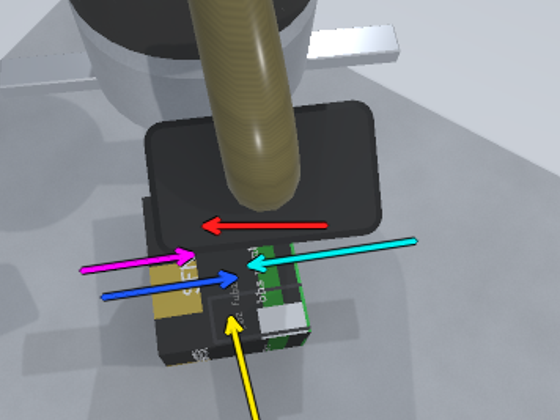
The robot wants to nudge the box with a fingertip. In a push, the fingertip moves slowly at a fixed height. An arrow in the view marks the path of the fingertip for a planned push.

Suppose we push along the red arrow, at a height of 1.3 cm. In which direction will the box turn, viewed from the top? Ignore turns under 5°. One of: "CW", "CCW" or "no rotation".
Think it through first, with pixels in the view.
The push goes from (325, 225) to (205, 226).
In the view, it goes mostly left.
The center of mass is at (223, 272).
The push's line passes above the center of mass.
Pushing left, above the center of mass, turns it counterclockwise.
Answer: CCW
